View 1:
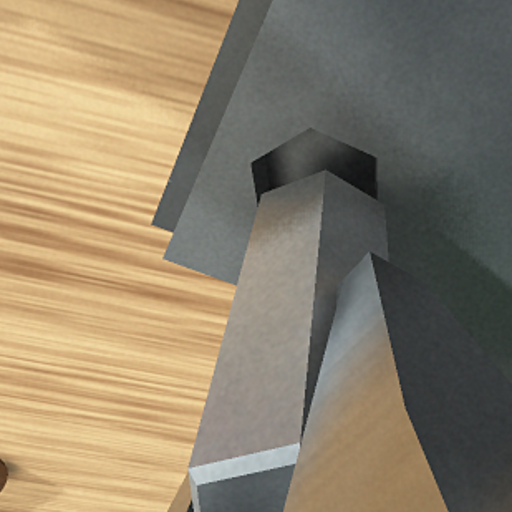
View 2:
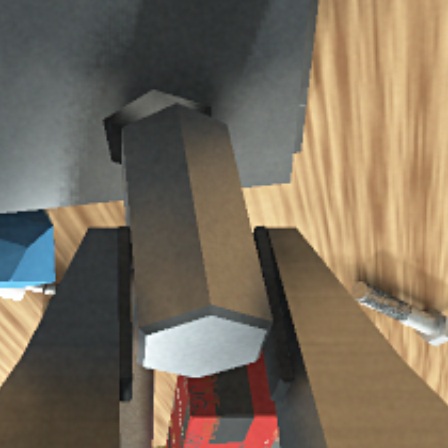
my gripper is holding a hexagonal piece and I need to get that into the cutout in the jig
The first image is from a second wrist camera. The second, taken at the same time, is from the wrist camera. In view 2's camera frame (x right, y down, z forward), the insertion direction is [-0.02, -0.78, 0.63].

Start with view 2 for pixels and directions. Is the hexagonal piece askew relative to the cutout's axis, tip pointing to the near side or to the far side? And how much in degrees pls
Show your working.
If it were straight, the hexagonal piece would be seen about 46° from end-on
It's seen about 46° from end-on
Its rear end leans 46 - 46 = 0°
Answer: 0°
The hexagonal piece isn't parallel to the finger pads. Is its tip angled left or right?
Left
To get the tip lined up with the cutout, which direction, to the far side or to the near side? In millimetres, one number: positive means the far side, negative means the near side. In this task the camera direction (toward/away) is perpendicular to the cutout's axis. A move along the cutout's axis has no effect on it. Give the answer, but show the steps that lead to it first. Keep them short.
View 2: tip at (171, 143), cutout at (159, 135)
View 1: tip at (321, 222), cutout at (316, 190)
Let g be the gap along the axis, d the offset away from view 2's camera, and s the offset to the right in view 2
s ≈ 2.1 mm
In view 2 it looks 1.5 mm out along the axis: 0.71 g + 0.71 d - 0.01 s = 1.5
In view 1 it looks 1.2 mm across the axis (right is positive): -0.93 d - 0.37 s = 1.2
Solving: g = 4.3 mm, d = -2.1 mm
Answer: 2.1
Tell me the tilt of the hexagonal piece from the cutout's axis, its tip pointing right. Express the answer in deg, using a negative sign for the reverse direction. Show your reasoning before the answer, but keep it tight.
Tip at (171, 143)
30 mm back along its center line: (194, 294)
If it were straight, that would be at (187, 295)
The difference has a component of 7.5 px right
At about 7.12 px/mm, that's 7.5 / 7.12 = 1.1 mm
Its rear end leans asin(1.1 / 30) = 2° that way, so its tip points left
Answer: -2
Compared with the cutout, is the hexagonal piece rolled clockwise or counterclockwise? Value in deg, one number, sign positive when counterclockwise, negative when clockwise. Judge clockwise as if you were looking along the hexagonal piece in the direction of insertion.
-8
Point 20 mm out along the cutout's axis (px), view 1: (307, 285)
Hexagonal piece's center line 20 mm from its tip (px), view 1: (310, 334)
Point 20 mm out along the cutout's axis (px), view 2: (166, 225)
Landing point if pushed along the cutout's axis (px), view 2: (170, 125)
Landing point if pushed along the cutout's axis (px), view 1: (322, 205)
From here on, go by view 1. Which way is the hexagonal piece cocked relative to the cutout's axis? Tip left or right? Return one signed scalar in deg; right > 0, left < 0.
1
